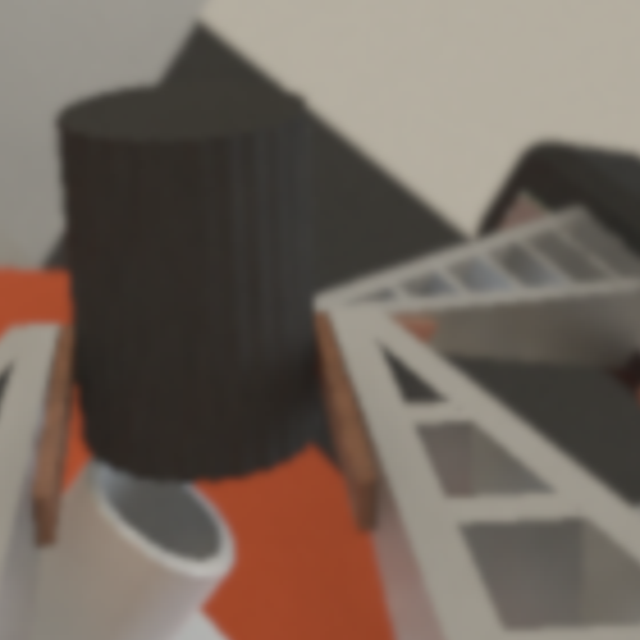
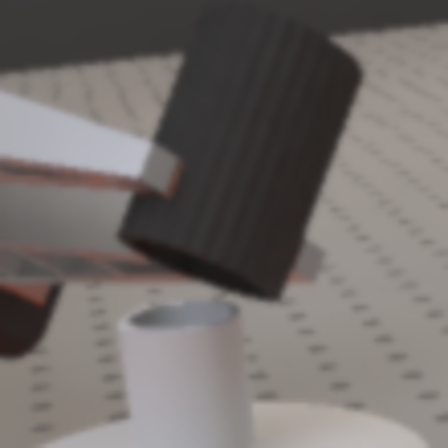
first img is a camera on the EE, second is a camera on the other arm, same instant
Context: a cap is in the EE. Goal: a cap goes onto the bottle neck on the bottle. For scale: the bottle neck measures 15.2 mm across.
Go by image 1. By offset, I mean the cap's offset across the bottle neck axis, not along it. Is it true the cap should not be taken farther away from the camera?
Yes
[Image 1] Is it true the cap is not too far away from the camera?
No
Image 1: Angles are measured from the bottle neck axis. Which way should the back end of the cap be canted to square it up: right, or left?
It should be canted right.
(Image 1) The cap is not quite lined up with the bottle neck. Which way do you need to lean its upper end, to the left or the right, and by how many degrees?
To the right, 34.2°
